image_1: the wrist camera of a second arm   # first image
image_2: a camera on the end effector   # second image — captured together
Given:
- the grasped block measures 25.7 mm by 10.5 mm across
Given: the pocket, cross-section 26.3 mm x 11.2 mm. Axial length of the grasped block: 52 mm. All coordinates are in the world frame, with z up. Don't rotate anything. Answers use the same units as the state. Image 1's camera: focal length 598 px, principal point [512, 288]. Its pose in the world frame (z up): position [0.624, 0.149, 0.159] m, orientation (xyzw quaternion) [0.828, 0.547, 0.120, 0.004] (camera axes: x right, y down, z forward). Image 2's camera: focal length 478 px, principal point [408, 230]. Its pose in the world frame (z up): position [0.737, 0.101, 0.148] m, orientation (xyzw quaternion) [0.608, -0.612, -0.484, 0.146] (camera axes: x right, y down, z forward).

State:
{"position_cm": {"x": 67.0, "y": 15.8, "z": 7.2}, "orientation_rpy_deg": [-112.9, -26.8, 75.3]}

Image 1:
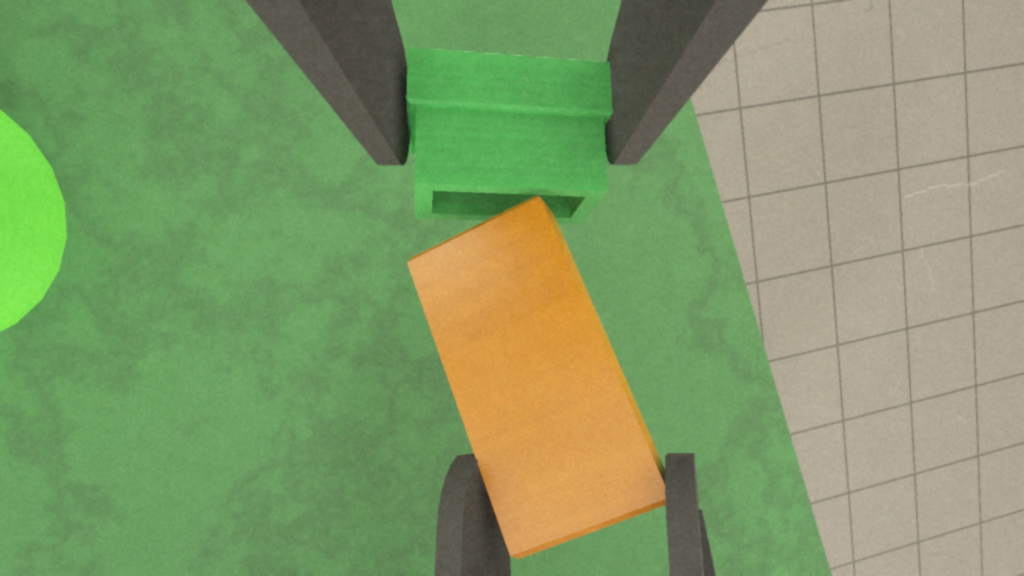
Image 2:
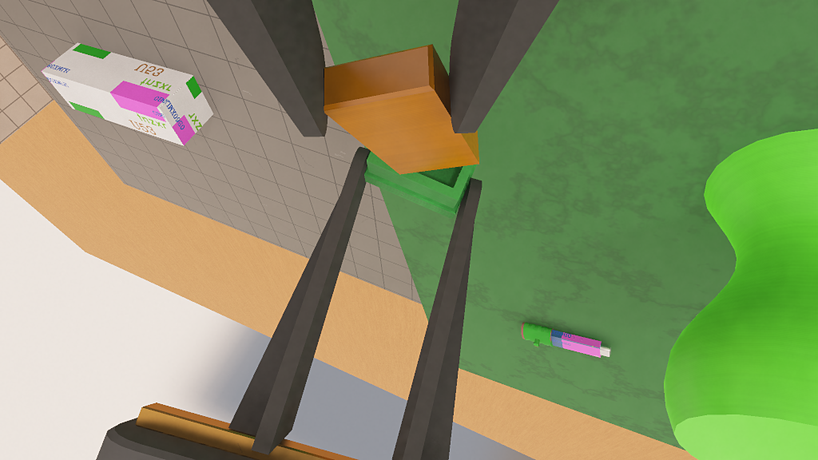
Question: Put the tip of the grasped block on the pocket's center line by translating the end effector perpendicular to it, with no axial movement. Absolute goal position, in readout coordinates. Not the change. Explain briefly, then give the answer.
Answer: Now at {"x": 67.0, "y": 15.8, "z": 7.2}
Move by {"x": 0.1, "y": 0.4, "z": 0.1}
x: 67.0 + 0.1 = 67.1
y: 15.8 + 0.4 = 16.2
z: 7.2 + 0.1 = 7.3
Final answer: {"x": 67.1, "y": 16.2, "z": 7.3}
